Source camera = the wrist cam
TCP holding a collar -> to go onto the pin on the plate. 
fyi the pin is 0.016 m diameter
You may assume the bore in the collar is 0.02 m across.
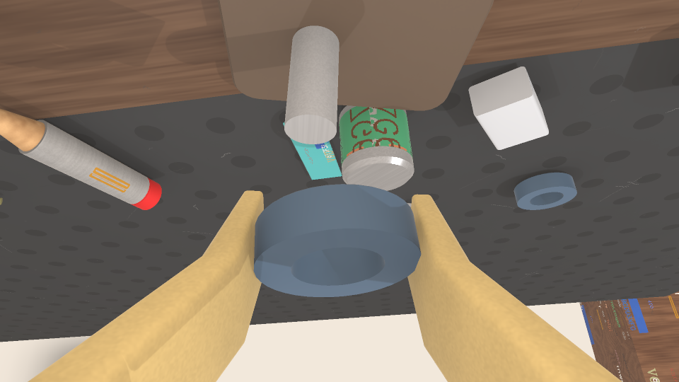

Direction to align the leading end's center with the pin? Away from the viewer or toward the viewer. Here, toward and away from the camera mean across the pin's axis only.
Away
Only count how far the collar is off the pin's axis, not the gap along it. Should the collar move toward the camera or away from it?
away
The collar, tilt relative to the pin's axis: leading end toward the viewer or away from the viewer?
Away
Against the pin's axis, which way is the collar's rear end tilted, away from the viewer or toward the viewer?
Toward
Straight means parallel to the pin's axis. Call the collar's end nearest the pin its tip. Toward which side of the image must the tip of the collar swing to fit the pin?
Right
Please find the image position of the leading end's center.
(334, 227)
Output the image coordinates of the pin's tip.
(310, 130)
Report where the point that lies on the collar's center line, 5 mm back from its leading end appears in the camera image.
(336, 247)
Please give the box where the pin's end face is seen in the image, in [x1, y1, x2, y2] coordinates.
[284, 114, 336, 144]
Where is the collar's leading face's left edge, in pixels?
(255, 230)
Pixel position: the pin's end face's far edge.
(310, 144)
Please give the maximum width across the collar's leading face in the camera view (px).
158
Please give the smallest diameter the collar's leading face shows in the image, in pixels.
76
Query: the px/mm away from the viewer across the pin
1.8
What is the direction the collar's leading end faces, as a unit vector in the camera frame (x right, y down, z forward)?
[-0.08, -0.84, 0.54]
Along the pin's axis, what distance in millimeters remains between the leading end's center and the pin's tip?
40 mm
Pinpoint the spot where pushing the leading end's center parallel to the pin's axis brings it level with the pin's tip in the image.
(338, 87)
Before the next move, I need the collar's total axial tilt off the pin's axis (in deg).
9
